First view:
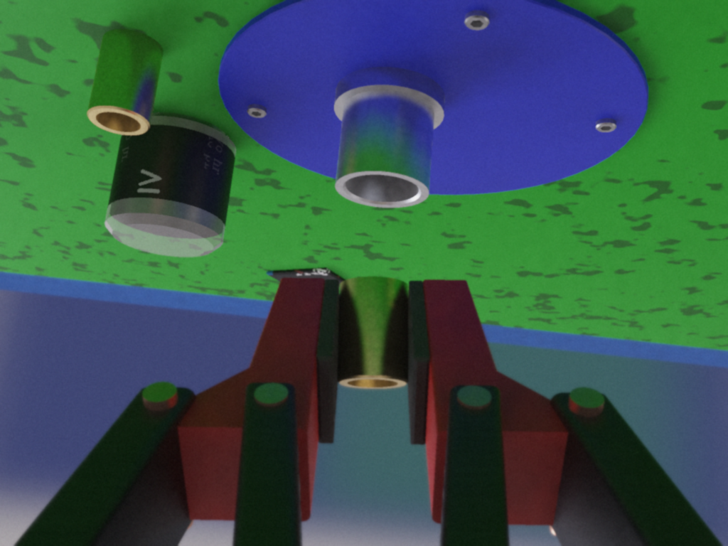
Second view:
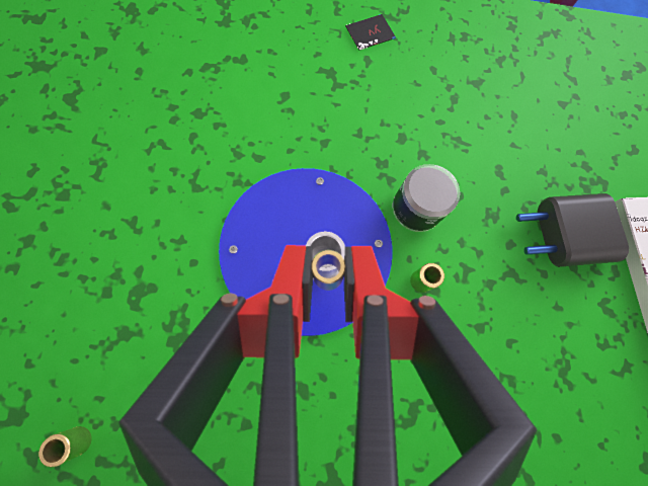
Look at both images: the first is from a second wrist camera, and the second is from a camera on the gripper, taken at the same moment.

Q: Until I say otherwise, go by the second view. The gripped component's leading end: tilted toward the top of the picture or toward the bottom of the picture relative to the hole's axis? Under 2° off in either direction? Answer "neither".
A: neither
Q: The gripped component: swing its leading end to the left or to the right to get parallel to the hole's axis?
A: Left
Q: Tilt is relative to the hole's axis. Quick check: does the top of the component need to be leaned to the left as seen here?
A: No.
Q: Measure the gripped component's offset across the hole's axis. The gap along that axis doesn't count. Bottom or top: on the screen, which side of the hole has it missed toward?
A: bottom
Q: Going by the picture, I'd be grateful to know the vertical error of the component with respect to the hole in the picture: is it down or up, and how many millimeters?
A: Down, 17 mm
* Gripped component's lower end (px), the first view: (373, 286)
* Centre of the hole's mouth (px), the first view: (381, 190)
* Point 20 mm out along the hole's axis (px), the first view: (373, 282)
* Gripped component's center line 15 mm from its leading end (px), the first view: (372, 368)
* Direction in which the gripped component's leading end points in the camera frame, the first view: [0.01, -0.96, 0.29]
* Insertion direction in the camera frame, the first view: [0.09, -0.96, 0.28]
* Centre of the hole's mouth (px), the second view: (325, 250)
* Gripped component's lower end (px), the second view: (328, 275)
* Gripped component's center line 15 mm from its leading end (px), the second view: (328, 267)
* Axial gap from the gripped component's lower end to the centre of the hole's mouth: 25 mm
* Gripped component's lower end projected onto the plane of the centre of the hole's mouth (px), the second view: (324, 285)
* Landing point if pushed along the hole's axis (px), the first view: (385, 156)
